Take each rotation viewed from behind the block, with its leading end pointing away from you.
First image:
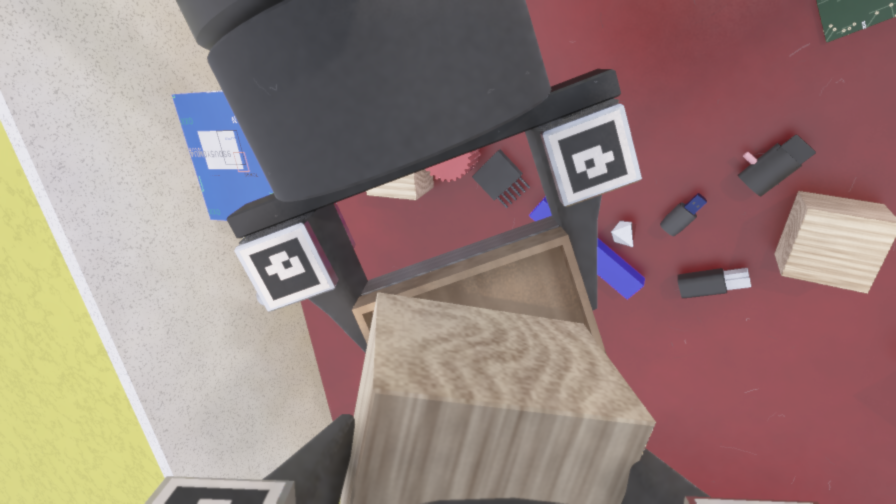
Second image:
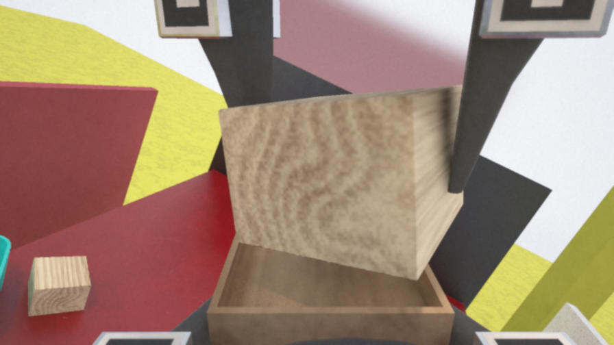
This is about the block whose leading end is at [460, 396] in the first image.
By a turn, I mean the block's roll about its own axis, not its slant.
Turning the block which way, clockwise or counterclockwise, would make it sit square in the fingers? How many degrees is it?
11° counterclockwise
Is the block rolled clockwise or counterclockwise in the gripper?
Clockwise
